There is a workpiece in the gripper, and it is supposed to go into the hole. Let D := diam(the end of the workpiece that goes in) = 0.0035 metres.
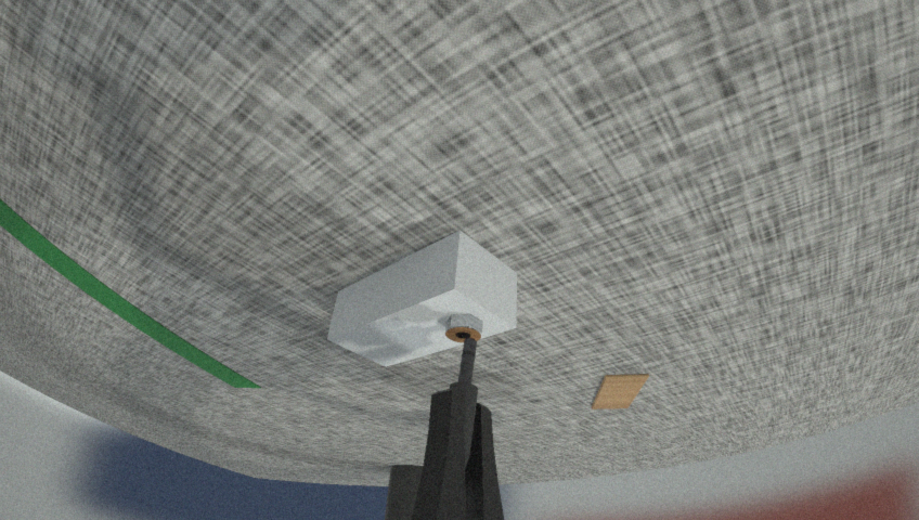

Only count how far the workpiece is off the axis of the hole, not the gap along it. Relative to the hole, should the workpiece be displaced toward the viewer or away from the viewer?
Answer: Away from the viewer

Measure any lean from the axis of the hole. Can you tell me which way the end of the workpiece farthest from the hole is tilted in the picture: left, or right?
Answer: Left

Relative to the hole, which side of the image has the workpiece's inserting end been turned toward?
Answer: Right

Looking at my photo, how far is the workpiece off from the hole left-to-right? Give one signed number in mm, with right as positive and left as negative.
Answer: +2.1 mm

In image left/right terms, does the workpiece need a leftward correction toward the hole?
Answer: Yes
